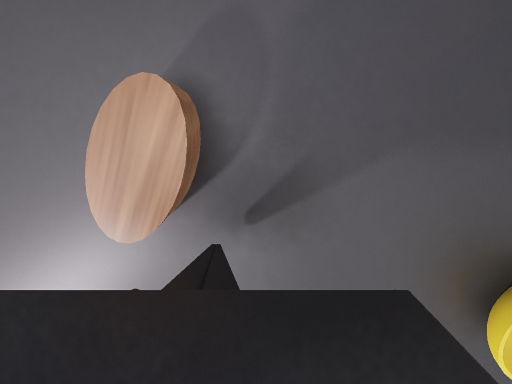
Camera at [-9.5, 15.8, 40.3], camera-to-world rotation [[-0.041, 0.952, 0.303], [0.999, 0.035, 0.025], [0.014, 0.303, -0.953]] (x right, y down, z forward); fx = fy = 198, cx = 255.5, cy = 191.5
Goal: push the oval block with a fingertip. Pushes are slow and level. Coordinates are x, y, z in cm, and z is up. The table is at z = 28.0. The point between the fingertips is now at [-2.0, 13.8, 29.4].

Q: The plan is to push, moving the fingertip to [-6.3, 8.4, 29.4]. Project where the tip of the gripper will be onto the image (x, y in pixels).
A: [120, 181]

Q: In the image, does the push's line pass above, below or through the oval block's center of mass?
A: Below it

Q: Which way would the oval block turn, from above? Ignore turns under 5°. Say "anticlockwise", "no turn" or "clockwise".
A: clockwise

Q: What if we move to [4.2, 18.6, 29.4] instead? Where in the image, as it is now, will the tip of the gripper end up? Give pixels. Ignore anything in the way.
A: [283, 324]

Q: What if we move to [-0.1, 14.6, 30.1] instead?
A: [228, 283]

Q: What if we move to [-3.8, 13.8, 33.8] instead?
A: [196, 274]
